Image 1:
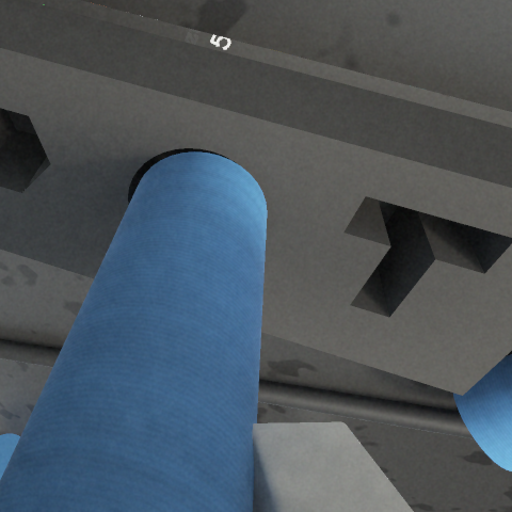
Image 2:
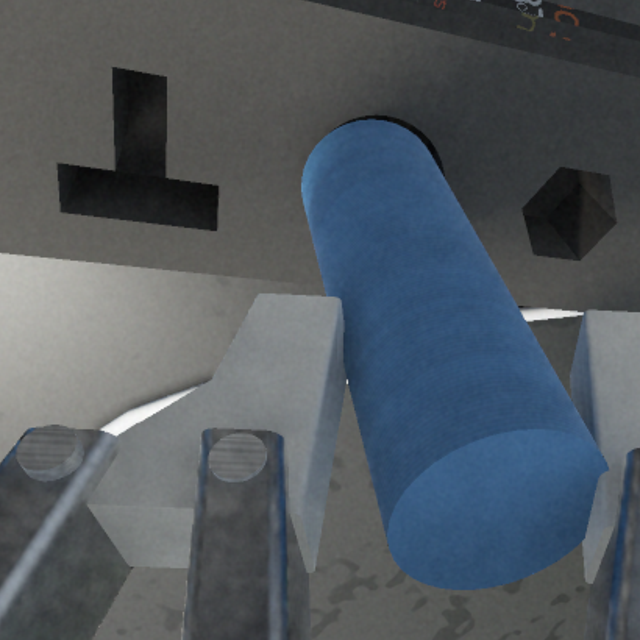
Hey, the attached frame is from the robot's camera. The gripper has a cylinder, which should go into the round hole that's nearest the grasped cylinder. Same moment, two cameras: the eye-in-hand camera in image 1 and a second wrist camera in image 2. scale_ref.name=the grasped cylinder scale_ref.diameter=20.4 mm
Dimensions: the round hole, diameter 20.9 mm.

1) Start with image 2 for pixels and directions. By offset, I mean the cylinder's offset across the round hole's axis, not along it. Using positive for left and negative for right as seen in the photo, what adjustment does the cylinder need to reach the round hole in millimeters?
-1 mm

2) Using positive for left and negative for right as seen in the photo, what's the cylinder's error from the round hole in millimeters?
+1 mm

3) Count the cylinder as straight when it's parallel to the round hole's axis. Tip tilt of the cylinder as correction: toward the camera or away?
As correction, the tip should be tilted 4.0° away from the camera.

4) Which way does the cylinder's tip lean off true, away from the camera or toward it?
Toward
